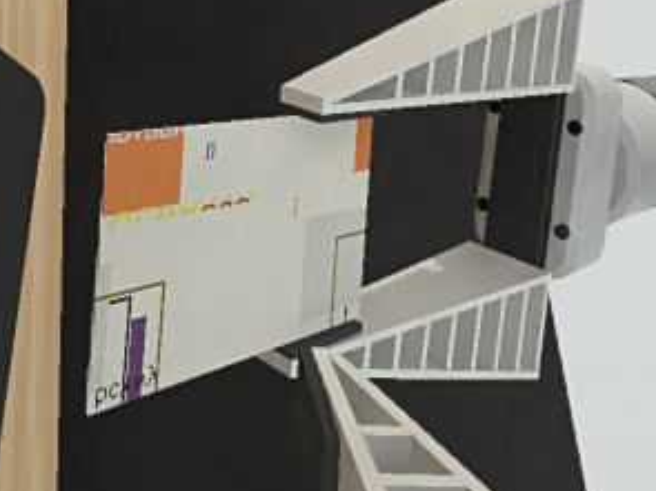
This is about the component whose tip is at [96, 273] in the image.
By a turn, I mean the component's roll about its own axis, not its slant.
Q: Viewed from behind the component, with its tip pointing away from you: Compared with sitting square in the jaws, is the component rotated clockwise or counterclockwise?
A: Clockwise

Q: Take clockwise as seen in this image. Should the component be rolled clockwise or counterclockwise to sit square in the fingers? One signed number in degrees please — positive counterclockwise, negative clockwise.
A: -4

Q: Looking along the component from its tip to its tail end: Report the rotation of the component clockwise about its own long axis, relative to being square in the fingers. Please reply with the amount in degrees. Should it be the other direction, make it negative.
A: -4
